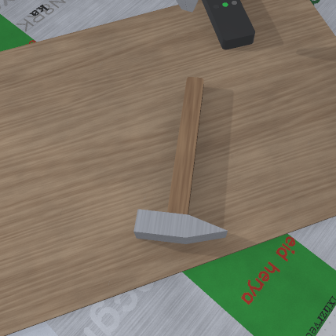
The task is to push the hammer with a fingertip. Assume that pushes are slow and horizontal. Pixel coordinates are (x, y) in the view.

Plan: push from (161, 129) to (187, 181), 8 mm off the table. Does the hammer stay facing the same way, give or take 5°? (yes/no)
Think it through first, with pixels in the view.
In the view, it goes mostly down.
The center of mass is at (174, 217).
The push's line passes right of the center of mass.
Pushing down, right of the center of mass, turns it clockwise.
Answer: no
